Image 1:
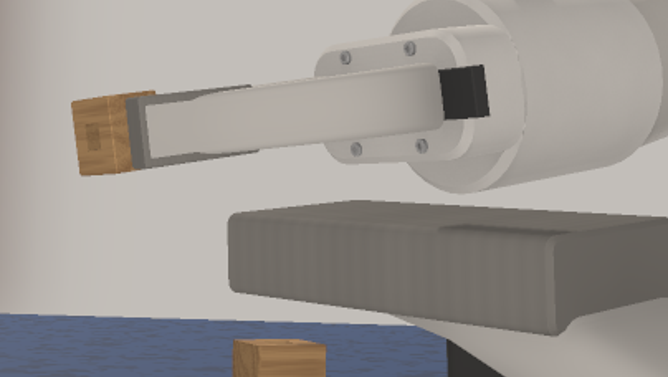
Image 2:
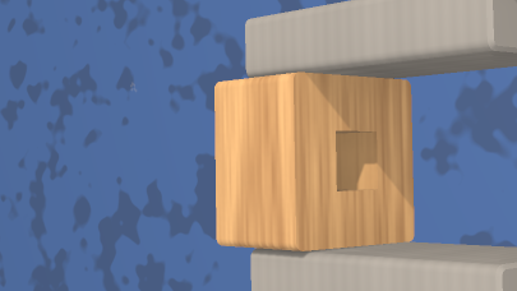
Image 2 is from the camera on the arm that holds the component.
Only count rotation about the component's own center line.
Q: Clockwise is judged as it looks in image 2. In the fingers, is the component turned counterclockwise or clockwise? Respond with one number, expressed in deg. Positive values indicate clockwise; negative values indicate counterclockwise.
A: +1
